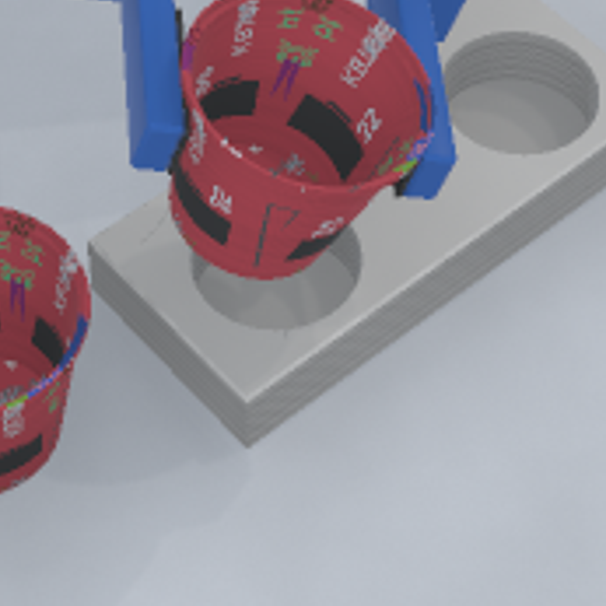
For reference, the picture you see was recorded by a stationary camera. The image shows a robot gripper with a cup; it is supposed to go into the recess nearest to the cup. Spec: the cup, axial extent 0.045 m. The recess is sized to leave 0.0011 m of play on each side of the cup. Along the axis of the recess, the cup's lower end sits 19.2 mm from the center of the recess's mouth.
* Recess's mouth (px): (276, 258)
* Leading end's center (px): (249, 209)
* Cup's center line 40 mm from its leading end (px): (303, 98)
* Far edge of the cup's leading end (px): (249, 144)
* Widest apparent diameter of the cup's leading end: 166 px
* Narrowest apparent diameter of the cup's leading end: 128 px
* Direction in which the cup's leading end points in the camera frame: [-0.31, 0.65, 0.69]
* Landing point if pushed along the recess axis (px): (250, 261)
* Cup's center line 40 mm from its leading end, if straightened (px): (247, 93)
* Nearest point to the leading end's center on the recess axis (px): (275, 207)
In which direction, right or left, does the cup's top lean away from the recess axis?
Right
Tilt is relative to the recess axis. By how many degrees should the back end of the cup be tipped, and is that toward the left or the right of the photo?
16.9°, toward the left.
